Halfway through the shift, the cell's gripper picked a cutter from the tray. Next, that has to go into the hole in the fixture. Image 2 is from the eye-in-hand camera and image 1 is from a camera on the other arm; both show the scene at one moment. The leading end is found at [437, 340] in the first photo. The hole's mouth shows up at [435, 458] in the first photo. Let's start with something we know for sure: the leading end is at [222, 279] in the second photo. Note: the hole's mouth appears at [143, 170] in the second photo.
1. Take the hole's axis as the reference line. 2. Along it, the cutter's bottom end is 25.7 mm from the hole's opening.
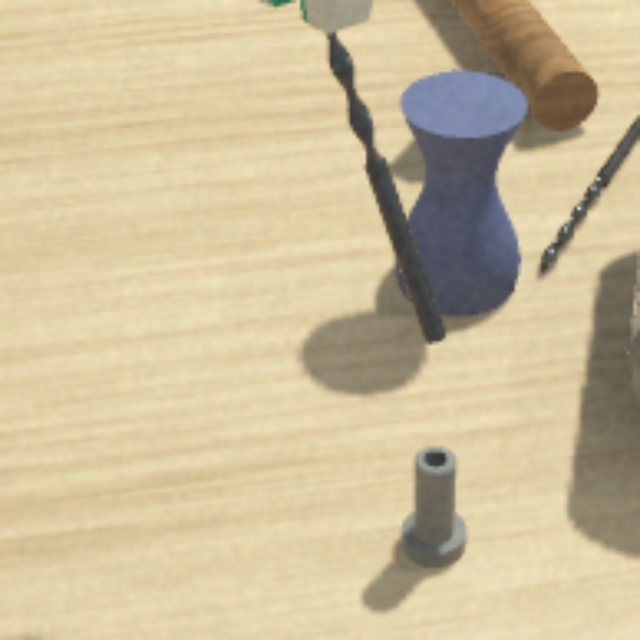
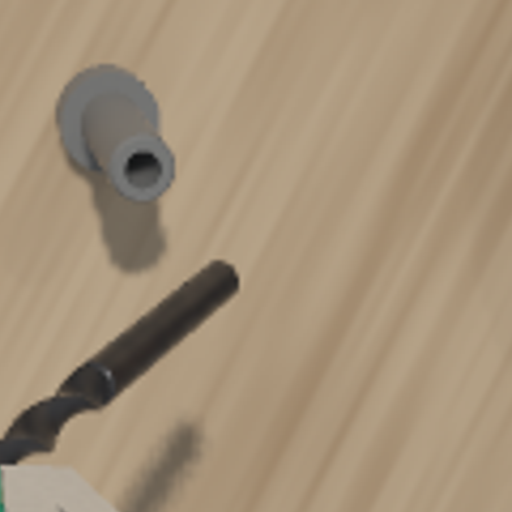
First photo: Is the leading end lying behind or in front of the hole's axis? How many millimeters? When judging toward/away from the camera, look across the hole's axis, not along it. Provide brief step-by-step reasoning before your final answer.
The first photo: leading end at [437, 340], hole at [435, 458]
The second photo: leading end at [222, 279], hole at [143, 170]
Let g be the gap along the axis, d the offset away from the first photo's camera, and s the offset to the right in the first photo
s ≈ -0.2 mm
In the first photo it looks 16.9 mm out along the axis: 0.71 g + 0.7 d = 16.9
In the second photo it looks 10.8 mm out along the axis: 0.35 g - 0.91 d - 0.23 s = 10.8
Solving: g = 25.7 mm, d = -1.9 mm
Answer: In front, 1.9 mm
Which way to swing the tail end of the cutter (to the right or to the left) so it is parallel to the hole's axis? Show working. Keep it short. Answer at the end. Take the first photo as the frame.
Leading end at [437, 340]
30 mm back along its center line: [368, 142]
If it were straight, that would be at [441, 167]
The difference has a component of 76.8 px to the left
At about 7.38 px/mm, that's 76.8 / 7.38 = 10.4 mm
Its tail end leans asin(10.4 / 30) = 20° that way, so its leading end points to the right
Answer: Right
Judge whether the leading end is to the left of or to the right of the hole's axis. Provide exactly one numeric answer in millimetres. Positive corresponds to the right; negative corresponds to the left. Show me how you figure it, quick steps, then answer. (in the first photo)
Leading end at [437, 340], hole at [435, 458]
Gap along the axis ≈ 25.7 mm
Pushed straight in, it lands at [434, 467]
Its miss has a component of 1.3 px to the left
Scale that way ≈ 6.49 px/mm
Offset = 1.3 / 6.49 = 0.2 mm
Answer: -0.2
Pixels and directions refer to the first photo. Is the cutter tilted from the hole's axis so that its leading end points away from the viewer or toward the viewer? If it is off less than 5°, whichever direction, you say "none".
Toward
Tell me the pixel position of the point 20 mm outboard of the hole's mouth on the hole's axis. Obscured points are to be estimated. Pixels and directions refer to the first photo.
[437, 361]
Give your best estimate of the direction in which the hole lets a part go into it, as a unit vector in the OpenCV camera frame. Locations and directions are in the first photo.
[-0.07, 0.76, 0.65]
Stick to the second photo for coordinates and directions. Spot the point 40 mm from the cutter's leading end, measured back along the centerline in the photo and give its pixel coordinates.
[18, 448]
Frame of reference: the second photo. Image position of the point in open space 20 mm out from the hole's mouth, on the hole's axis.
[191, 239]
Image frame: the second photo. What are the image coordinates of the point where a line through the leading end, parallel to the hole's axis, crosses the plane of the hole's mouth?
[156, 184]
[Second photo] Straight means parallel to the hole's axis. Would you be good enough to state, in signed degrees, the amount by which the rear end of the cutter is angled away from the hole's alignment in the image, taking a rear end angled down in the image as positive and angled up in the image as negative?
-2°
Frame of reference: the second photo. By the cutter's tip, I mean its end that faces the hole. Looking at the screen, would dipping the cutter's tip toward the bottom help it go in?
No
